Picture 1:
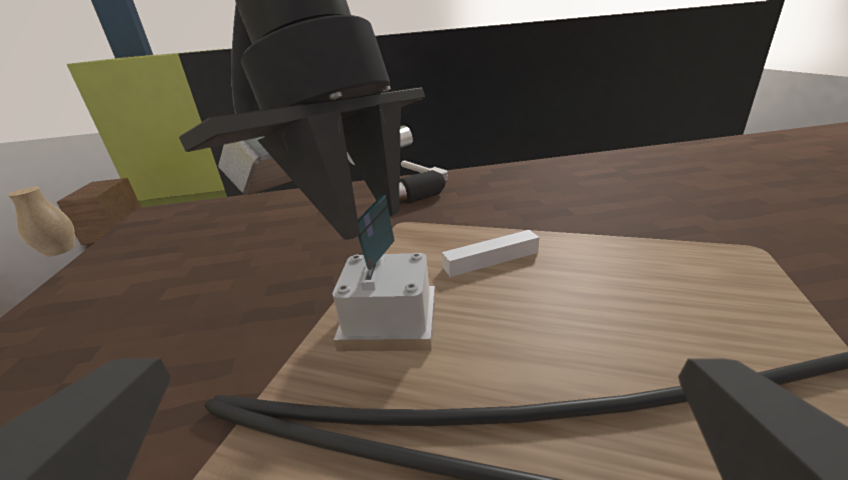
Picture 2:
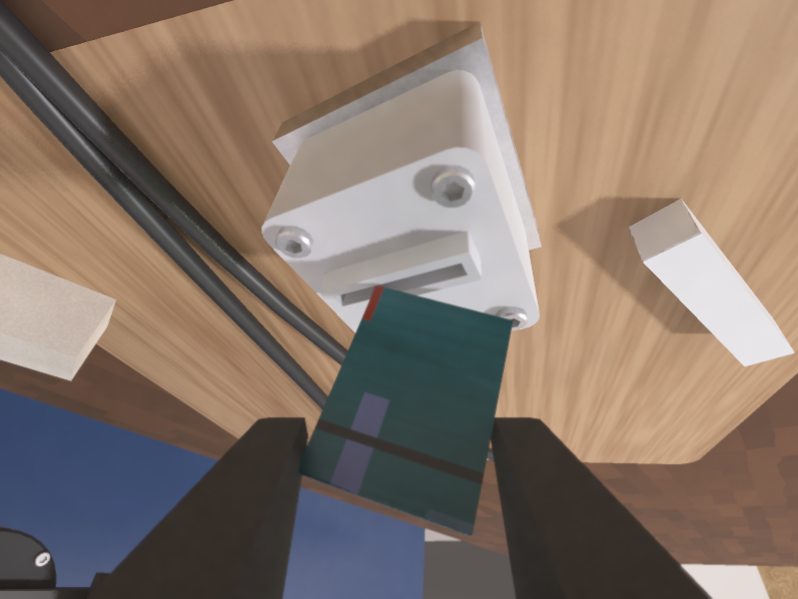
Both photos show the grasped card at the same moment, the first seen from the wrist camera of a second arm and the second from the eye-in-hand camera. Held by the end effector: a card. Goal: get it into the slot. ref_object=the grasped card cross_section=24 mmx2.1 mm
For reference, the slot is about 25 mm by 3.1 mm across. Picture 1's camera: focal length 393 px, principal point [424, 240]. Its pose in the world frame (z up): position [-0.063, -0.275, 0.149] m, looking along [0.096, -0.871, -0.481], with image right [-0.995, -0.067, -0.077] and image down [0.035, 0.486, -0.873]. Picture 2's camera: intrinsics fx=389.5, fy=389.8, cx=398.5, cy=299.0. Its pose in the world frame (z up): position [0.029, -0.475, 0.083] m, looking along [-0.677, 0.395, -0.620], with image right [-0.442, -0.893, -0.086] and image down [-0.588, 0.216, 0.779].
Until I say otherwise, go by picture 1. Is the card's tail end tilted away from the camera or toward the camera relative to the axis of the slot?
Toward
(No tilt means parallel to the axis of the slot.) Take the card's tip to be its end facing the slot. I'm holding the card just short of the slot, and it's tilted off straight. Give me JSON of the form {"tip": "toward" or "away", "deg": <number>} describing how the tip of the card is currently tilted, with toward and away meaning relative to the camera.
{"tip": "away", "deg": 14}
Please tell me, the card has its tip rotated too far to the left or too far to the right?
Too far to the right.
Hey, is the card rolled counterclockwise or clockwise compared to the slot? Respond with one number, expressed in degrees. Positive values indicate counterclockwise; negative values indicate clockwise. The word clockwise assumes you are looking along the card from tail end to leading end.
-26
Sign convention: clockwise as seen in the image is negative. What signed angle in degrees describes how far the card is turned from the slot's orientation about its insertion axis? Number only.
-26
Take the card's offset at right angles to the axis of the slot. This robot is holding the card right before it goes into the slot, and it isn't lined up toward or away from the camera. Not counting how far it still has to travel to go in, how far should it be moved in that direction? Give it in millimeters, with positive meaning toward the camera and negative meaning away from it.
+5.7 mm
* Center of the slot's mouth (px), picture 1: [372, 266]
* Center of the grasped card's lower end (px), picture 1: [381, 254]
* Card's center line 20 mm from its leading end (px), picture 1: [374, 226]
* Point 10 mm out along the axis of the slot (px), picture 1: [369, 250]
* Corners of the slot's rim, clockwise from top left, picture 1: [373, 254], [379, 254], [371, 279], [364, 280]
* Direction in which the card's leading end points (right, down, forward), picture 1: [0.10, 0.73, 0.68]
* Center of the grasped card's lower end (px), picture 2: [442, 304]
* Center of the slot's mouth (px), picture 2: [396, 286]
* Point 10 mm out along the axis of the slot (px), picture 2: [391, 333]
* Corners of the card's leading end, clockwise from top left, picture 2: [376, 284], [513, 319], [510, 325], [377, 291]
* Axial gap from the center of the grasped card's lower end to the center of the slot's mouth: 0.29 cm
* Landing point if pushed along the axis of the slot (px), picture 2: [442, 291]
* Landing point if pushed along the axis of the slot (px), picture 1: [382, 259]
